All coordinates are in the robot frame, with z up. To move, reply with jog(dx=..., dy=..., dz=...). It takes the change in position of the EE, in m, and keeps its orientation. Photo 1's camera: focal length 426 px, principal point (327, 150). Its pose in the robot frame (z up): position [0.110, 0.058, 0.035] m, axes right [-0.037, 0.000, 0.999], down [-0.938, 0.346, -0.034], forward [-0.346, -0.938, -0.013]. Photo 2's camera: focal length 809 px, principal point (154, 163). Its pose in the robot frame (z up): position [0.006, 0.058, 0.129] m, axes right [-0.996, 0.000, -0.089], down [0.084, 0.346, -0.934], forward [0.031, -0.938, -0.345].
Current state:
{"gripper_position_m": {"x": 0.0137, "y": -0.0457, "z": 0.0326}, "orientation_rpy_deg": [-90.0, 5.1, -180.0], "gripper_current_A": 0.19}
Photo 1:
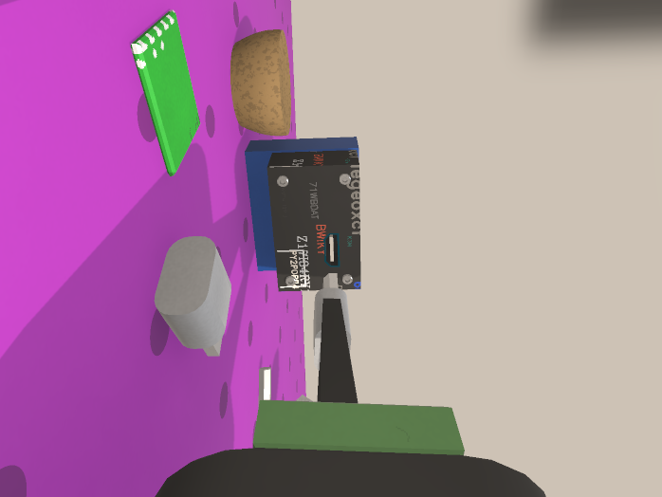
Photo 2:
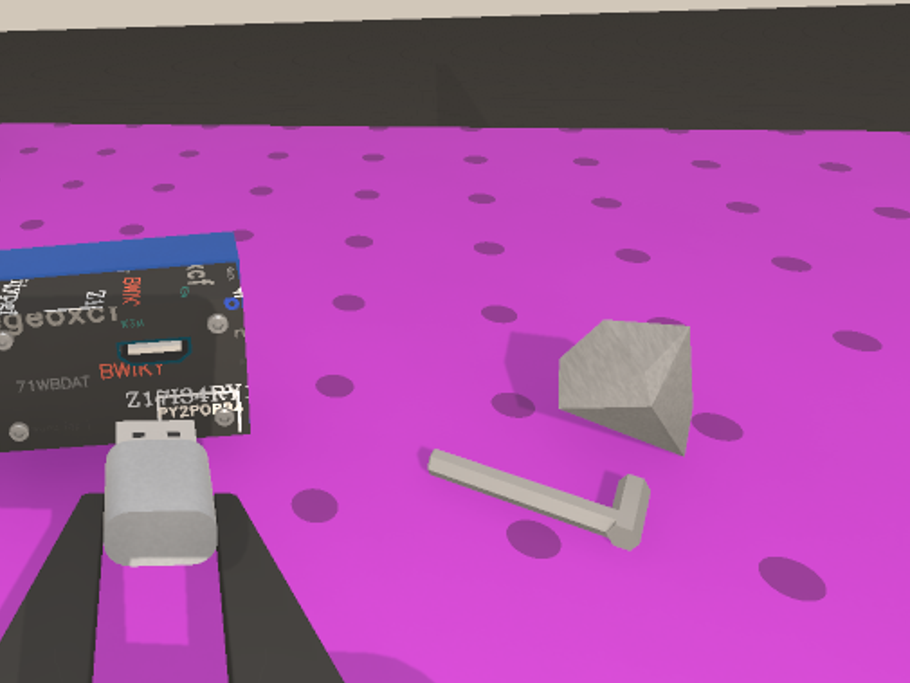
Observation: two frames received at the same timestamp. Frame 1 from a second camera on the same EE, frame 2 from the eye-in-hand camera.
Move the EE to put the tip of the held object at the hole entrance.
jog(dx=0.0000, dy=-0.0236, dz=0.0011)
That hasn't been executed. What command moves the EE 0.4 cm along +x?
jog(dx=0.0040, dy=0.0000, dz=0.0000)
